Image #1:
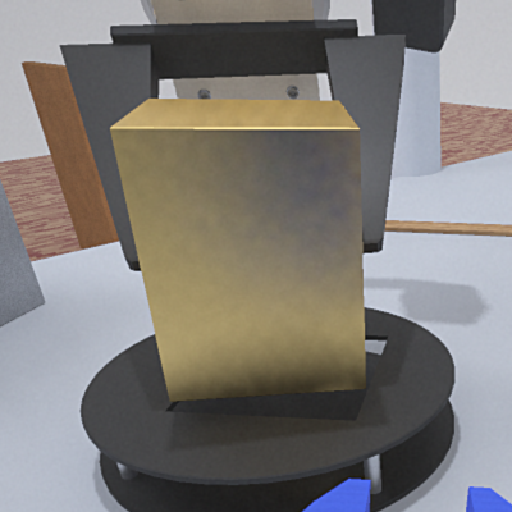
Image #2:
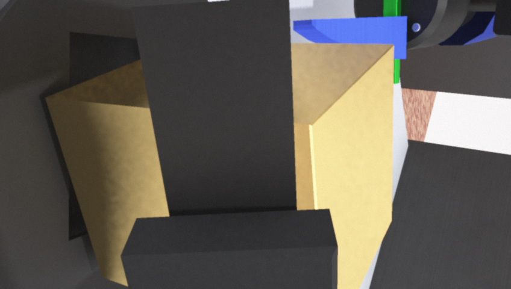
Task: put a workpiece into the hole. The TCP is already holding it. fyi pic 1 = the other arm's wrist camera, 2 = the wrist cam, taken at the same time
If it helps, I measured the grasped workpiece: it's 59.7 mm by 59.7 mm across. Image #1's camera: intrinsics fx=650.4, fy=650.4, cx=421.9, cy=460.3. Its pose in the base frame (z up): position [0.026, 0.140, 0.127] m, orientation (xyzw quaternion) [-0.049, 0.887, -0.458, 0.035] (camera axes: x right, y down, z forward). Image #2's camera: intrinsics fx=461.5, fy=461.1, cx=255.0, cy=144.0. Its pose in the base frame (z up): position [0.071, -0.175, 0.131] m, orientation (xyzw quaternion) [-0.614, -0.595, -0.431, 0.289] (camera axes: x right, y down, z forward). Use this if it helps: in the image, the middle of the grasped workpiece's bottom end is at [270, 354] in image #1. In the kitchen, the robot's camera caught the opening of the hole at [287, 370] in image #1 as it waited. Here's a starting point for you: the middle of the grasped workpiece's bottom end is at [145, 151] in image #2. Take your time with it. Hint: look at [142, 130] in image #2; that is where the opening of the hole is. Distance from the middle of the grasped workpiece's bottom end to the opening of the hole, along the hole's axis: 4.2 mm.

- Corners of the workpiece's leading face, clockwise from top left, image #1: [190, 324], [348, 317], [366, 389], [170, 402]
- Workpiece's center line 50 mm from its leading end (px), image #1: [253, 204]
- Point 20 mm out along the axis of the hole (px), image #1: [278, 315]
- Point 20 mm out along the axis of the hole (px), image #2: [189, 139]
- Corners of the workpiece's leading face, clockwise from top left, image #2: [44, 97], [183, 41], [208, 185], [101, 276]
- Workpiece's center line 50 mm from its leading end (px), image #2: [277, 172]
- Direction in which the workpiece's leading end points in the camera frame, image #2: [-0.87, -0.12, 0.48]
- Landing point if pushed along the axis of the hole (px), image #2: [135, 149]
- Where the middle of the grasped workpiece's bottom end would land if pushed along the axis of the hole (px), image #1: [272, 365]
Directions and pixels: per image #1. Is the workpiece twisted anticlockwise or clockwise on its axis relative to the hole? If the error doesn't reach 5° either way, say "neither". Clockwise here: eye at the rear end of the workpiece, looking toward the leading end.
Anticlockwise
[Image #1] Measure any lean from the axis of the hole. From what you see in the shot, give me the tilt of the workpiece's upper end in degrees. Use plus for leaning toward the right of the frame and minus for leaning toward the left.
3°
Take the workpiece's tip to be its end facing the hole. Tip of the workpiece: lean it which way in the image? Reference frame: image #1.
Right
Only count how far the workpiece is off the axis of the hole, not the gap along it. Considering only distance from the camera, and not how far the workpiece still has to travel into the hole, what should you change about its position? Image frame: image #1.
Move it closer to the camera
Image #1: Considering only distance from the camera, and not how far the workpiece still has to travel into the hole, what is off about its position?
It is too far from the camera
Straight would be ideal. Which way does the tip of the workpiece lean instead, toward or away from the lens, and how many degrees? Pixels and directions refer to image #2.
Away from the lens, 2°
